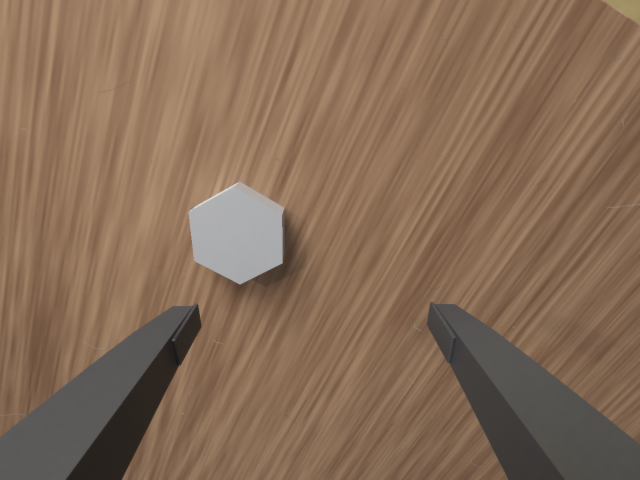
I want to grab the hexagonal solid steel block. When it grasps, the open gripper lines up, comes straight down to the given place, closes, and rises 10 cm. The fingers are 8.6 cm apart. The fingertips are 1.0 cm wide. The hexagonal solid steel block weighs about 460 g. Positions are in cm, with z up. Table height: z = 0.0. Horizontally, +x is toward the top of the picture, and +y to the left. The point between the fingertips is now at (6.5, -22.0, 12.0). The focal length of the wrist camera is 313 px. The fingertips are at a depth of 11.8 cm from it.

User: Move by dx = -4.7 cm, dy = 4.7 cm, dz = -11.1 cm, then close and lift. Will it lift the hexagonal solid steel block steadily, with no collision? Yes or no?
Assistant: No

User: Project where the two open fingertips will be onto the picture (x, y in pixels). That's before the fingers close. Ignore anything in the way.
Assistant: (196, 282) and (310, 282)

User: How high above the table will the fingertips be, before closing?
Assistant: 0.9 cm
